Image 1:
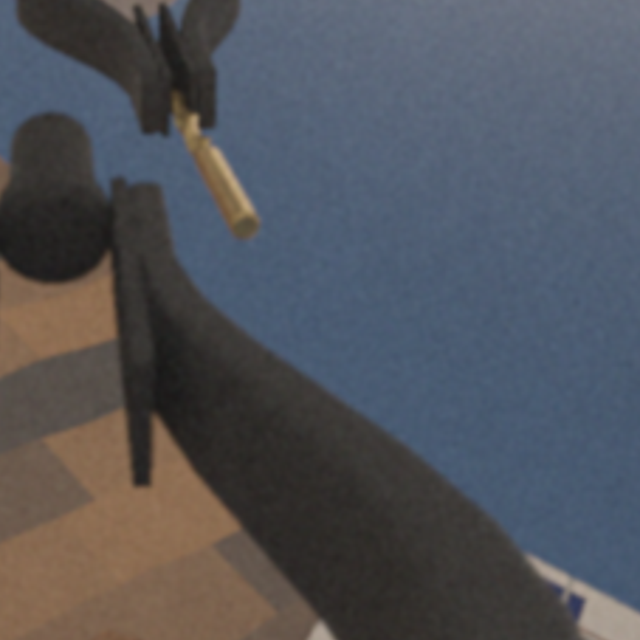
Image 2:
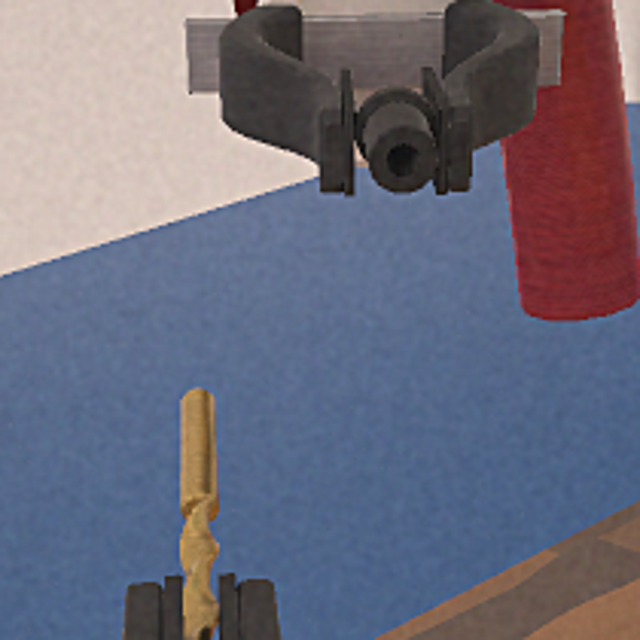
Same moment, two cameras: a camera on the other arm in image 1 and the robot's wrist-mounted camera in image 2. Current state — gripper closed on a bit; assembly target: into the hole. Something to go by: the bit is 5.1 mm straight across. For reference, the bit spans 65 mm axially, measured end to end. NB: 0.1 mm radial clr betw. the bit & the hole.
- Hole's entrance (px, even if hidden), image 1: [51, 147]
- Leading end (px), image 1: [245, 227]
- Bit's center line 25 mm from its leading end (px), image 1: [212, 167]
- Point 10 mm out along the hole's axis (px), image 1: [50, 116]
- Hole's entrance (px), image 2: [403, 160]
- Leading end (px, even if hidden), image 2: [198, 402]
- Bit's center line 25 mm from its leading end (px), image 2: [199, 492]
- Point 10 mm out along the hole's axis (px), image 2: [407, 177]
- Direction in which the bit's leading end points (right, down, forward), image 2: [-0.04, -0.50, 0.87]
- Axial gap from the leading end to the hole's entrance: 27.5 mm
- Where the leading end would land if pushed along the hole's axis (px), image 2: [210, 333]
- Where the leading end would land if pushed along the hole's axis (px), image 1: [276, 323]

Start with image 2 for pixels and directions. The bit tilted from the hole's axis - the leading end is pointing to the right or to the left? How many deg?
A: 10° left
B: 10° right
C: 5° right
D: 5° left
D

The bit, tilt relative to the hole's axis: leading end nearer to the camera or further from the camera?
Nearer

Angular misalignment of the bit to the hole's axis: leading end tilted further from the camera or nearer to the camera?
Nearer

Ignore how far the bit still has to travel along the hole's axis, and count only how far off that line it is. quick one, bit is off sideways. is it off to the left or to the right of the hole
to the left

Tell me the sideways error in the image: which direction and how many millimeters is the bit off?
Left, 30.9 mm

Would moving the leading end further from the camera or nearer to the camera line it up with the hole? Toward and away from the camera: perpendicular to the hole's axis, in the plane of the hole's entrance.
Nearer

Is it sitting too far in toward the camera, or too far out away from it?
Too far out away from it

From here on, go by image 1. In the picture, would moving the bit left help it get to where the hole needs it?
Yes

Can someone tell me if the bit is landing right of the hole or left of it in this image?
It's landing right of it.

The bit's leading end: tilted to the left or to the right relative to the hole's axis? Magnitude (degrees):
5° right
